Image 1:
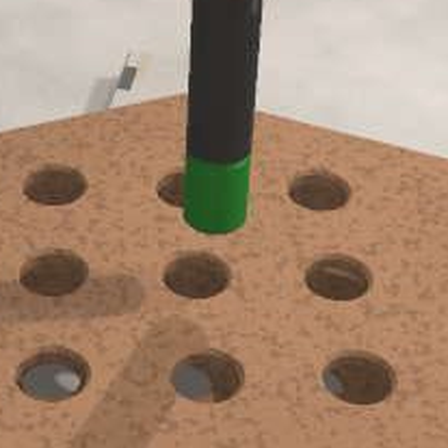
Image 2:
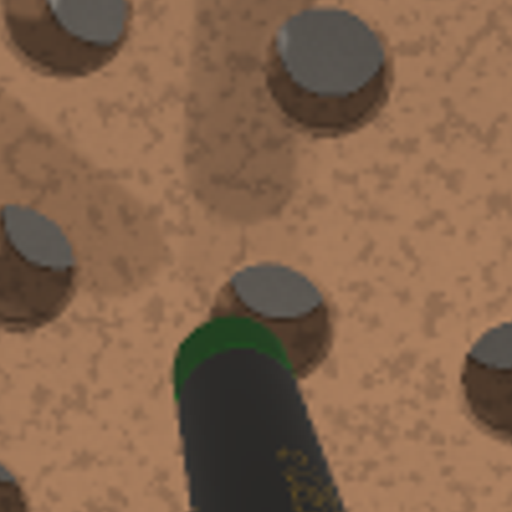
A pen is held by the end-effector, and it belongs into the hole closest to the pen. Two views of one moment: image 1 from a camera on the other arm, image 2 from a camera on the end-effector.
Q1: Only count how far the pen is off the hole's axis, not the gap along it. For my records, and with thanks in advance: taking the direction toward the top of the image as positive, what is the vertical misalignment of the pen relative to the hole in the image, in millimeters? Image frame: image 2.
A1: -1.2 mm
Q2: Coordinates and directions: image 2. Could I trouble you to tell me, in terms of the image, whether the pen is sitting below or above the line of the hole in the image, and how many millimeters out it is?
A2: Below, 1.2 mm
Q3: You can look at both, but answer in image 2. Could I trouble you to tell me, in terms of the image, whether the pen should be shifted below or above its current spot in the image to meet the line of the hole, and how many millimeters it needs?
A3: Above, 1.2 mm
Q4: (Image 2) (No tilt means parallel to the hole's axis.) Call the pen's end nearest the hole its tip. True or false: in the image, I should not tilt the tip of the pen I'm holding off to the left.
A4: True
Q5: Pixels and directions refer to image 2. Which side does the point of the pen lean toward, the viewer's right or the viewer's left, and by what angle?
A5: The viewer's left, 7.5°
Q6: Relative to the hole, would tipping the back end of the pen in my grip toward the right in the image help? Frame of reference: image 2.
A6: No
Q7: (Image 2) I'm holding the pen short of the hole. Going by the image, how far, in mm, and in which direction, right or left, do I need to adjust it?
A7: 2.6 mm, right
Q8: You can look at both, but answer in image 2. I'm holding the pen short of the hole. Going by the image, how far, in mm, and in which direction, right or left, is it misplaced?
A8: 2.6 mm, left
